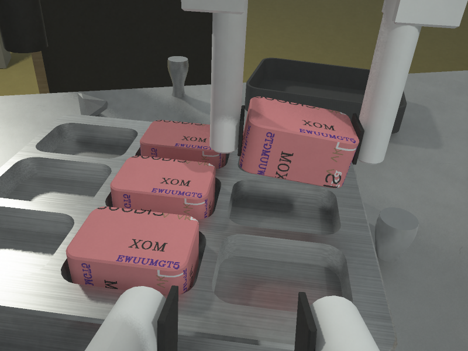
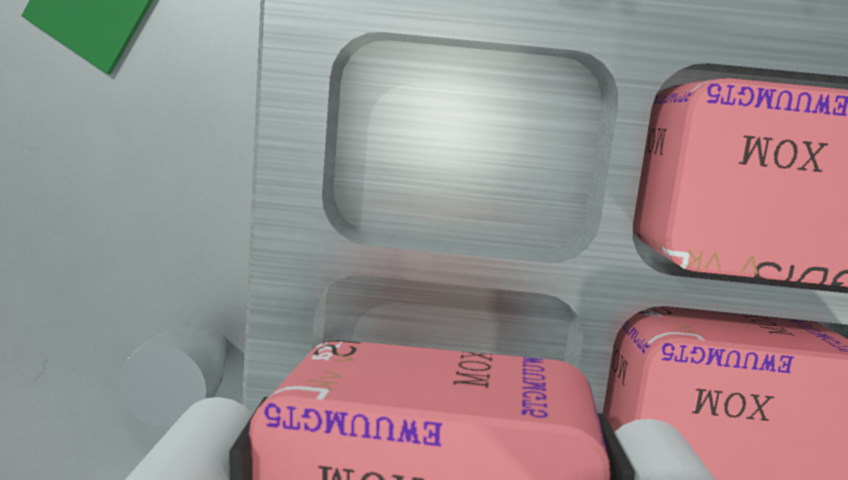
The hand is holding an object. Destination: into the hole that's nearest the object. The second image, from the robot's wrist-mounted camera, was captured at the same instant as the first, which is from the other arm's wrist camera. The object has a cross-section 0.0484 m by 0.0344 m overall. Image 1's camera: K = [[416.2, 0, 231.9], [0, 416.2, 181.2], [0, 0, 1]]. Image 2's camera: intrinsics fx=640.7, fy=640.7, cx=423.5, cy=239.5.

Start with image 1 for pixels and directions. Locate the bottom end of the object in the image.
(289, 162)
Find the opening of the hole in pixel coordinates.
(283, 204)
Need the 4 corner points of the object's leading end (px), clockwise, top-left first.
(243, 138), (332, 155), (342, 190), (240, 171)
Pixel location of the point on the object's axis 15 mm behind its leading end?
(297, 135)
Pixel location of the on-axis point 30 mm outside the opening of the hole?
(291, 153)
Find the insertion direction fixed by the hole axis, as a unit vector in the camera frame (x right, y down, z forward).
[-0.05, 0.84, 0.54]
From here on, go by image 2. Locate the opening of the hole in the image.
(442, 379)
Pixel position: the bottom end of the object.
(441, 443)
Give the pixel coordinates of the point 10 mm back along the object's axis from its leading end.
(432, 475)
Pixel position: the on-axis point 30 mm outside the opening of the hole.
(441, 454)
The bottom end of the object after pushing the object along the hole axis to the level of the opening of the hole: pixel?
(441, 385)
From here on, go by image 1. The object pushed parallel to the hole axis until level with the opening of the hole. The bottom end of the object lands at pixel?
(283, 203)
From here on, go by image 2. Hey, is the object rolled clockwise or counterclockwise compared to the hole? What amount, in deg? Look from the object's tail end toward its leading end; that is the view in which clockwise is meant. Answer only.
3° counterclockwise
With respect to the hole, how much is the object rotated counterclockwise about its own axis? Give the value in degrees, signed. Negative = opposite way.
3
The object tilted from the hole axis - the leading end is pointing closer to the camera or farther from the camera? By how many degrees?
0°
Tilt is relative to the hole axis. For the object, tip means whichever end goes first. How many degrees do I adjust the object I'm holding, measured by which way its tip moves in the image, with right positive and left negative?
-7°
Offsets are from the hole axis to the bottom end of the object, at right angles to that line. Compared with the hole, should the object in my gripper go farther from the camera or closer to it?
It should go closer to the camera.
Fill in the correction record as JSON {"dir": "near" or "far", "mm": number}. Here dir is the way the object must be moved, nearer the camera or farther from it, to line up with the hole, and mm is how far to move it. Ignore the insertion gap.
{"dir": "near", "mm": 1}
